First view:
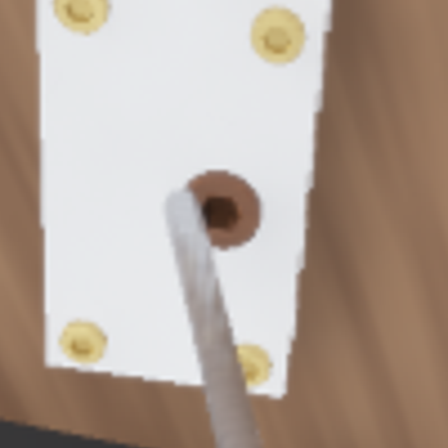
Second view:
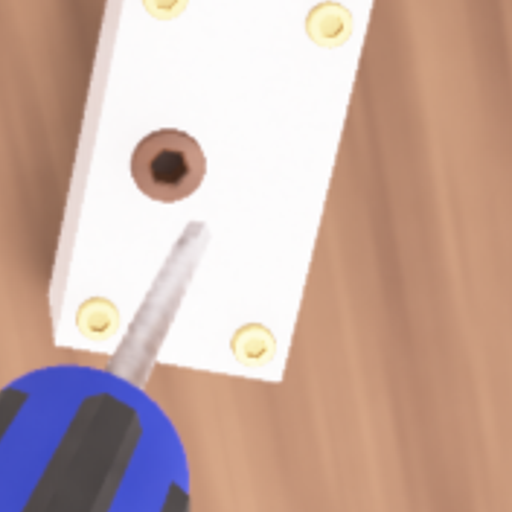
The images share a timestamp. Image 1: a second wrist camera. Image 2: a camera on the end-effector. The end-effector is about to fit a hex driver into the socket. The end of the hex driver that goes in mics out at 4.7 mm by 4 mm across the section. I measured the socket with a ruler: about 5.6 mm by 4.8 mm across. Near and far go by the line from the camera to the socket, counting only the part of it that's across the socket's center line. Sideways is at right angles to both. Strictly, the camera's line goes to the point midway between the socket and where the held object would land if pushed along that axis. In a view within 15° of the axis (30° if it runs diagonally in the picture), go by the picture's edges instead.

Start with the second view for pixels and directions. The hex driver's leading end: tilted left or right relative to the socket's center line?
Right
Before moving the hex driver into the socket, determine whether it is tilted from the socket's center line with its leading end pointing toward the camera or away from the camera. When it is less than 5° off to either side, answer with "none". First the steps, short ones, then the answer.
Leading end at [196, 233]
50 mm back along its center line: [138, 349]
If it were straight, that would be at [259, 374]
The difference has a component of 62.0 px toward the camera
At about 8.27 px/mm, that's 62.0 / 8.27 = 7.5 mm
Its rear end leans asin(7.5 / 50) = 9° that way, so its leading end points away from the camera
Answer: Away
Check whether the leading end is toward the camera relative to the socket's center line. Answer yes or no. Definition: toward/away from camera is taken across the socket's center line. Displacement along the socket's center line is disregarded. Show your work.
The second view: leading end at [196, 233], socket at [169, 168]
The first view: leading end at [180, 203], socket at [219, 215]
Let g be the gap along the axis, d the offset away from the second view's camera, and s the offset to the right in the second view
s ≈ -0.2 mm
In the second view it looks 10.1 mm out along the axis: 0.3 g + 0.95 d = 10.1
In the first view it looks -0.2 mm out along the axis: 0.53 g - 0.62 d + 0.58 s = -0.2
Solving: g = 9.0 mm, d = 7.8 mm
Answer: No
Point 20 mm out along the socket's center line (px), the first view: [198, 298]
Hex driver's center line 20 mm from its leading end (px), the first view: [202, 293]
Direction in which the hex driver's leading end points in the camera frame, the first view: [-0.23, -0.70, 0.67]
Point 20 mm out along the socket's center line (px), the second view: [187, 208]
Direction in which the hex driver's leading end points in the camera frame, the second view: [0.30, -0.20, 0.93]
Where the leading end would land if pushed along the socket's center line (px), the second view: [187, 214]
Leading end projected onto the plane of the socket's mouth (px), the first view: [190, 167]
